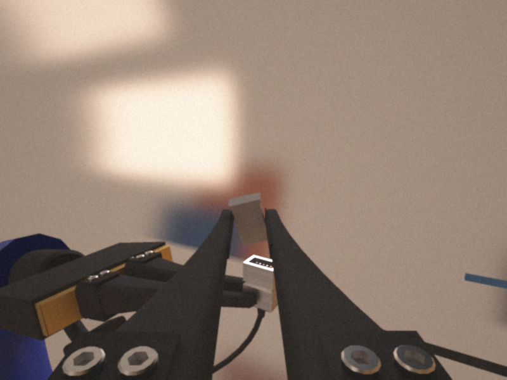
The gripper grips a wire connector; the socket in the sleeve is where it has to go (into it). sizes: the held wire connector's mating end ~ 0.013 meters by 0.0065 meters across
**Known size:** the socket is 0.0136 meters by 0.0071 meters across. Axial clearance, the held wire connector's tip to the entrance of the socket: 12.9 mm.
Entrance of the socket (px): [262, 262]
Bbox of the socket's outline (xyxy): [247, 256, 278, 268]
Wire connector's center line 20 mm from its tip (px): [245, 203]
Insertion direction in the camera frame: [-0.02, 0.97, 0.24]
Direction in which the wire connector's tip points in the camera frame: [0.24, 0.87, 0.43]
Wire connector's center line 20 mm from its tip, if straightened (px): [256, 199]
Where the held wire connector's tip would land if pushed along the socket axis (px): [255, 264]
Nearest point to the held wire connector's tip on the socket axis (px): [263, 238]
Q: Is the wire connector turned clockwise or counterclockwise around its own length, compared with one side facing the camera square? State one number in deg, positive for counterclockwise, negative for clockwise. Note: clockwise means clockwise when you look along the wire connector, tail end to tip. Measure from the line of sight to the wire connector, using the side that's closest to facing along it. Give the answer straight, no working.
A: -7
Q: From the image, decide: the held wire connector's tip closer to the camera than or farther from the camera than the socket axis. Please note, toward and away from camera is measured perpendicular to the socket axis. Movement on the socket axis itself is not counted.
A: Closer
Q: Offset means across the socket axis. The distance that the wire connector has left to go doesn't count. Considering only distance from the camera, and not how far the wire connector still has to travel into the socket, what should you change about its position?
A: Move it farther from the camera
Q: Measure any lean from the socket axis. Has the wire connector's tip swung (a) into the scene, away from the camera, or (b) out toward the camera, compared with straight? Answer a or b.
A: a
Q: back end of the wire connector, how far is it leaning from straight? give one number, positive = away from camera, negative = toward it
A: -13°
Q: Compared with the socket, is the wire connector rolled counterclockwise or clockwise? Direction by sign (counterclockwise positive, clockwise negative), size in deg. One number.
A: 31
